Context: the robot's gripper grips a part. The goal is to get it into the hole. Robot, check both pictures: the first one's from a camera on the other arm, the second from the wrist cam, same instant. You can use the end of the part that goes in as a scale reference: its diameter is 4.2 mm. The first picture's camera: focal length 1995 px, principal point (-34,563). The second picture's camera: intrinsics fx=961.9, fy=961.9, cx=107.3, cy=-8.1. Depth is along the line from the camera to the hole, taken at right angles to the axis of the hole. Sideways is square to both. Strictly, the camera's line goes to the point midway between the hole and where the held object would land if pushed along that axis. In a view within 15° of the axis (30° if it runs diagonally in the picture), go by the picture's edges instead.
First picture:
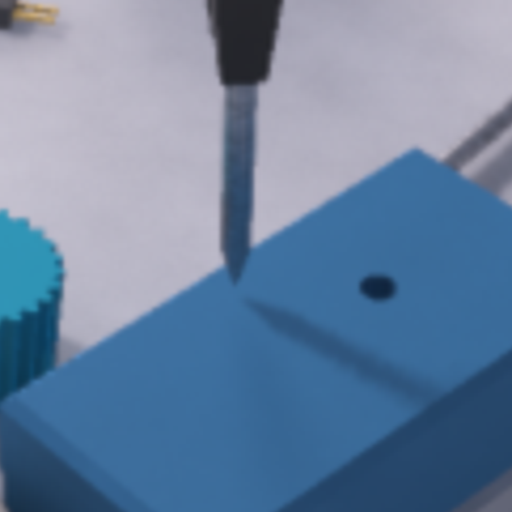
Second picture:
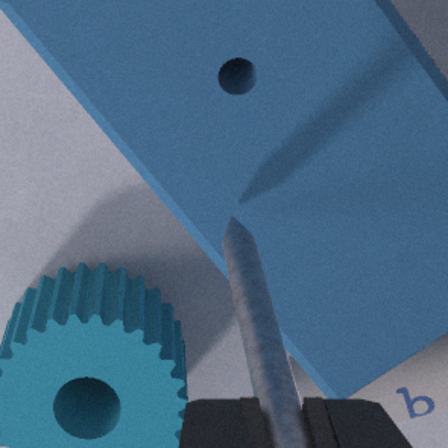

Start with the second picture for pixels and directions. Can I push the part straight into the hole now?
Not yet. Tilt the part's tail end 2 degrees to the right, pivoting on its tip. Move the part 7 mm to the right and 18 mm toward the viewer. Then push it straight in.
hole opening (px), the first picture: (378,287)
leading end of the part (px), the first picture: (234,284)
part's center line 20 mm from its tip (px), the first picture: (238,161)
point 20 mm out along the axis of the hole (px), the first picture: (394,168)
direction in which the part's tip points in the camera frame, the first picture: [0.08, 0.68, 0.73]
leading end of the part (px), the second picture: (232,218)
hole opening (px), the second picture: (237,76)
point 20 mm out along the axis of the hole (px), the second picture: (267,140)
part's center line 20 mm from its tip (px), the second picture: (254,308)
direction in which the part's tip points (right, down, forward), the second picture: [0.00, -0.29, 0.96]
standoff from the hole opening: 2 mm
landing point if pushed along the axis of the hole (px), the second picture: (230,211)
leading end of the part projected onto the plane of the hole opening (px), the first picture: (234,294)
